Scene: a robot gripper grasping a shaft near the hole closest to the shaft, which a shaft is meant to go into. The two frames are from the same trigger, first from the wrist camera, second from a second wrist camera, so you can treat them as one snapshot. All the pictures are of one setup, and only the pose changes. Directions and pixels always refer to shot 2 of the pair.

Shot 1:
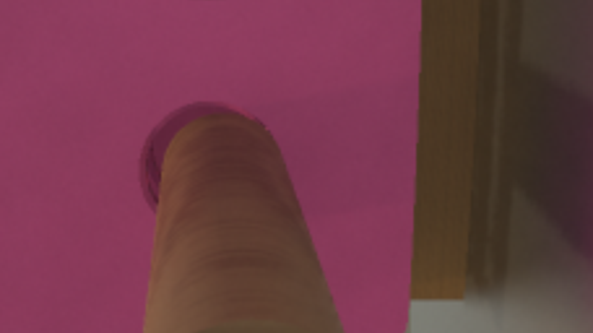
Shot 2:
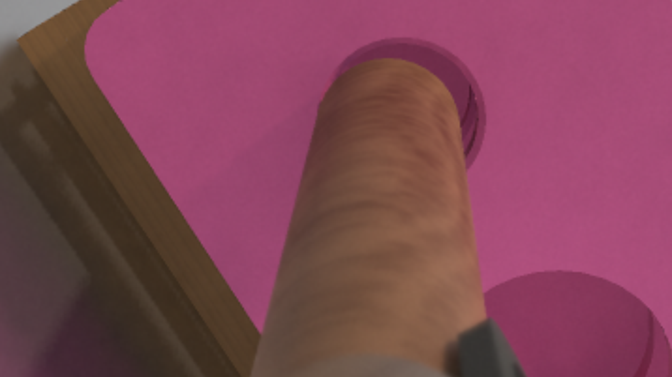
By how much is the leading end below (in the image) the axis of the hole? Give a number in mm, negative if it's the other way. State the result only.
+1
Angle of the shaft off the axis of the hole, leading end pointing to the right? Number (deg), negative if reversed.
+1

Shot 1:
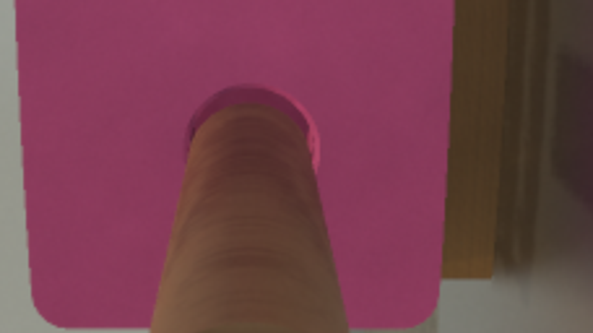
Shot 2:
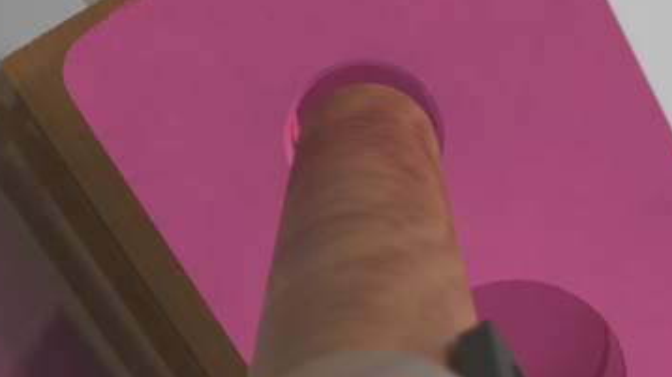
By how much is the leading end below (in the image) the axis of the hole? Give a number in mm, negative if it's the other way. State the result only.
0
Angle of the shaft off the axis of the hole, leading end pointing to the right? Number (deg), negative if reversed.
0

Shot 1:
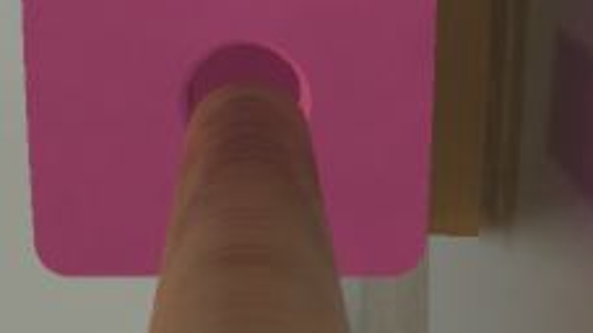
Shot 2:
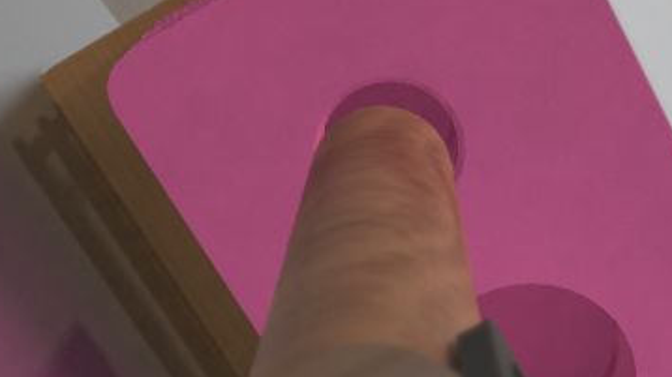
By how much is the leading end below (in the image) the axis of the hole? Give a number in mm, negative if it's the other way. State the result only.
-2
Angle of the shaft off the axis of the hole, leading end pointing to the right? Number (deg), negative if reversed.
+1

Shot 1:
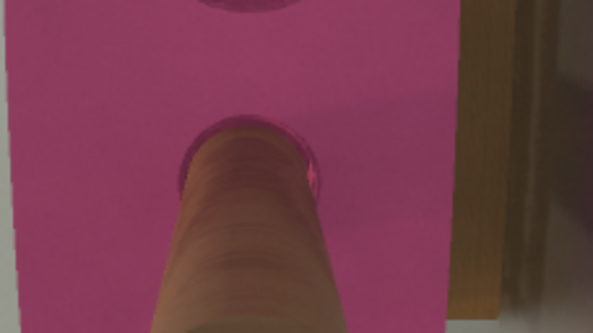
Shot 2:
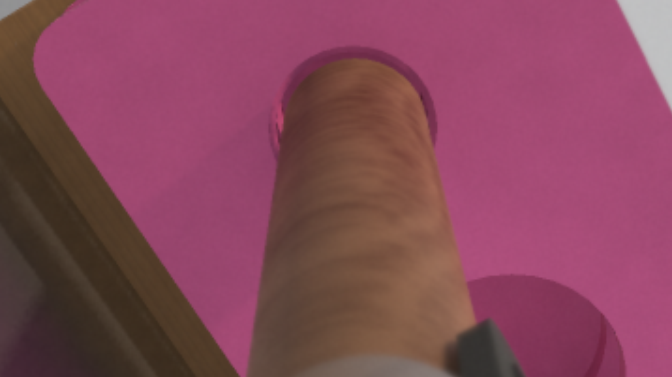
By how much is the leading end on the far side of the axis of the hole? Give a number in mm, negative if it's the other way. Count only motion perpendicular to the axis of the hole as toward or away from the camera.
0
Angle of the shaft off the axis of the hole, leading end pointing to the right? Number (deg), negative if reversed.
0

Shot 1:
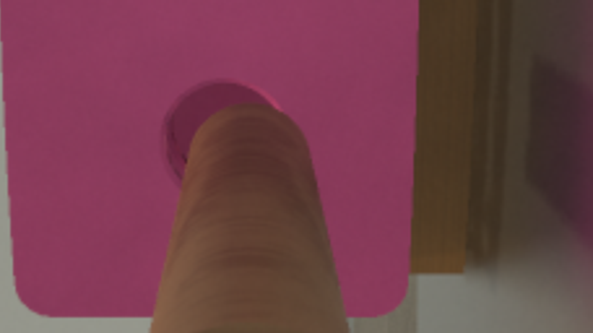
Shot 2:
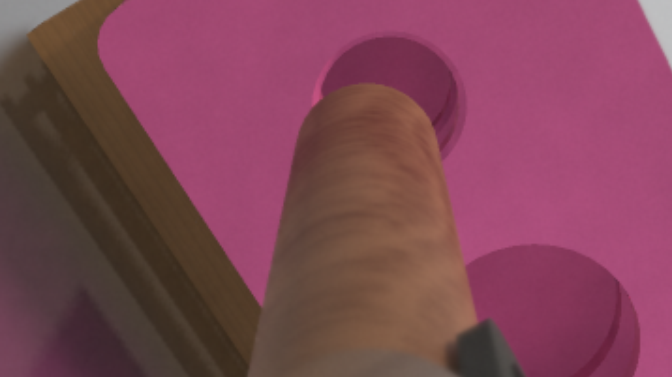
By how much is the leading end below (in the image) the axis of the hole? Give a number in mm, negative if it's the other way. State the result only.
+3
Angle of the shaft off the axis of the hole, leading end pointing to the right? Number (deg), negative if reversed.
+1
